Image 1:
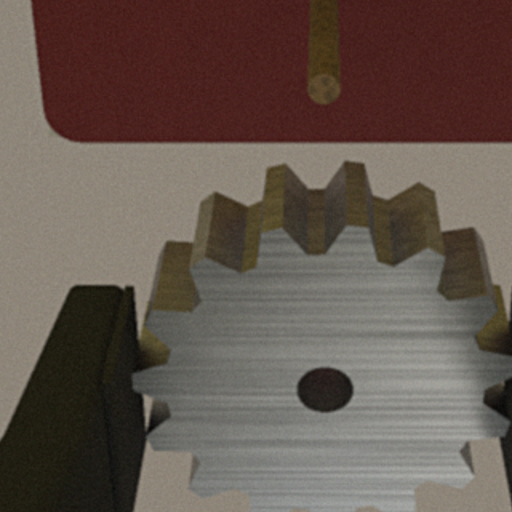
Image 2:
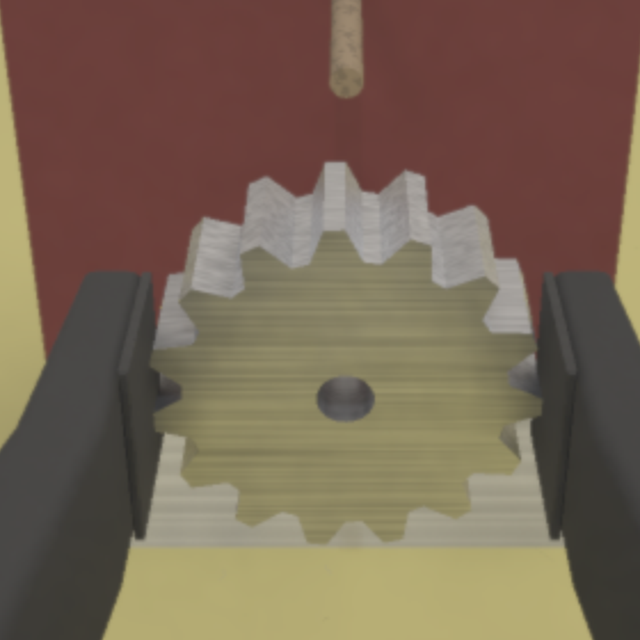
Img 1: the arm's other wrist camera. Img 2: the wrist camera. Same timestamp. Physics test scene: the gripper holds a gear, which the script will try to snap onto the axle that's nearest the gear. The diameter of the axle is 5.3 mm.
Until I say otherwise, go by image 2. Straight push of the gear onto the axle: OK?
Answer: Yes. It's lined up and straight, so guide it straight on.
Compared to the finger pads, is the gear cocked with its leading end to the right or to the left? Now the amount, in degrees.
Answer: 0.0°
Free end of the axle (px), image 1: [324, 89]
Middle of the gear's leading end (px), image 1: [324, 316]
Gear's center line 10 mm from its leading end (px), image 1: [325, 367]
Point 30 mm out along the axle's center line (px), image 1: [324, 177]
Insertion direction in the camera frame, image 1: [0.00, -0.47, 0.88]
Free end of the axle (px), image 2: [346, 82]
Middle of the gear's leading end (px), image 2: [345, 321]
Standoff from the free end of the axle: 64.7 mm
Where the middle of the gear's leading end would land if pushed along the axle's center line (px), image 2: [346, 82]
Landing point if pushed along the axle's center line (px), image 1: [324, 89]
